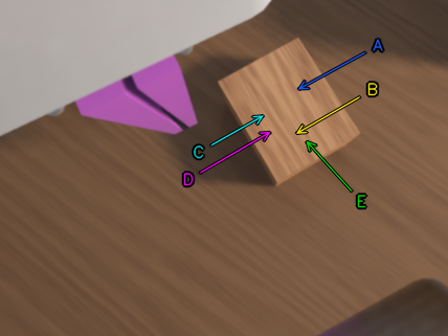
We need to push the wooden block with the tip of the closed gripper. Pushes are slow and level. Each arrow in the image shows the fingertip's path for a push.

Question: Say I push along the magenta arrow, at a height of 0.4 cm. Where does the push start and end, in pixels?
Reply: From (200, 172) to (269, 132)

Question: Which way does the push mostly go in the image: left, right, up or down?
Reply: right

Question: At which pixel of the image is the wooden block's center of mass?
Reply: (286, 115)

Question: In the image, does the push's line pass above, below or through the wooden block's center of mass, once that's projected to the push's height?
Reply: Through it

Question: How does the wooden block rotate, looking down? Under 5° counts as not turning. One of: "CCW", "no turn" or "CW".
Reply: no turn
